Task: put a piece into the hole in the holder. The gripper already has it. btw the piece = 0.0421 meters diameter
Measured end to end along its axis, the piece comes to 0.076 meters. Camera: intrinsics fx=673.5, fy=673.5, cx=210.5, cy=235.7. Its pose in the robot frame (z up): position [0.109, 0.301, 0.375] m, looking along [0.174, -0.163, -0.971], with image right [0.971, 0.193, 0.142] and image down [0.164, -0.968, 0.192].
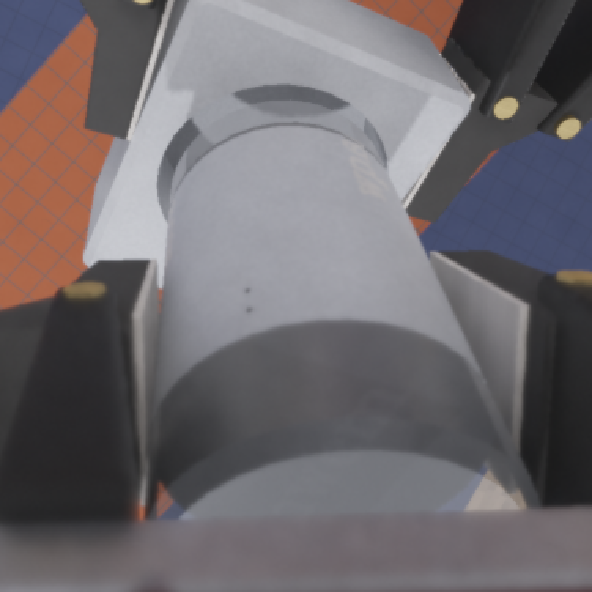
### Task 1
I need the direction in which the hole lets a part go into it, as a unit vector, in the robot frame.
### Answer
[0.00, 0.50, -0.87]
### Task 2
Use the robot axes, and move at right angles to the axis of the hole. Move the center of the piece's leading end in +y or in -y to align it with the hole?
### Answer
-y
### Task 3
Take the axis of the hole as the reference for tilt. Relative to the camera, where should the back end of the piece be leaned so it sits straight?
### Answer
Away from the camera
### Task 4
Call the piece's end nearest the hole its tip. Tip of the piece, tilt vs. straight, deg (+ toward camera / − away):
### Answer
-6°
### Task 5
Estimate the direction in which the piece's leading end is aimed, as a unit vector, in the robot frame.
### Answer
[0.04, 0.41, -0.91]
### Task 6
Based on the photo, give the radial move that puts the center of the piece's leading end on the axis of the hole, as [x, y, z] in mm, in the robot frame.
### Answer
[0.9, -3.1, -1.8]
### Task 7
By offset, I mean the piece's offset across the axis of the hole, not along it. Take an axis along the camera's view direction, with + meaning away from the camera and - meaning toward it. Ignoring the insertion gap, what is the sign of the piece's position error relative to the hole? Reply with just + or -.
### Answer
-
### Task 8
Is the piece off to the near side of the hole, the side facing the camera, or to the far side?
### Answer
near
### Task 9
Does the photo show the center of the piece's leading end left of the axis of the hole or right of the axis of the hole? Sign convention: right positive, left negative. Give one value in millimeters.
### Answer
0.7
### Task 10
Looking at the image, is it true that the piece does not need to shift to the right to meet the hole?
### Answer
Yes
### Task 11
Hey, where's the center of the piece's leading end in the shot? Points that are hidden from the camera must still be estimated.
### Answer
(276, 196)
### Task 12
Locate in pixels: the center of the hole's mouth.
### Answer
(272, 188)
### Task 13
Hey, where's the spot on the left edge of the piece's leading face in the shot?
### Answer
(183, 212)
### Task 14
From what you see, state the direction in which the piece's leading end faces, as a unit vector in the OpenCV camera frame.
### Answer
[-0.01, -0.56, 0.83]
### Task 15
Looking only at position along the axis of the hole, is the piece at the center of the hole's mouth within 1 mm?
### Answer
no
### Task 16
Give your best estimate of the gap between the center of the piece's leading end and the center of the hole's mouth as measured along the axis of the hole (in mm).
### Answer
7.6 mm
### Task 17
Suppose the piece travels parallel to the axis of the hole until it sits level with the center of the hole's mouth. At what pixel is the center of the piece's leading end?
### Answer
(273, 174)
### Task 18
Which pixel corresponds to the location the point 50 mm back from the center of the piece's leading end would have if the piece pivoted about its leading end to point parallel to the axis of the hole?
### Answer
(312, 409)
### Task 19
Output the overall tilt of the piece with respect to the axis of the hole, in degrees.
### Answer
6°
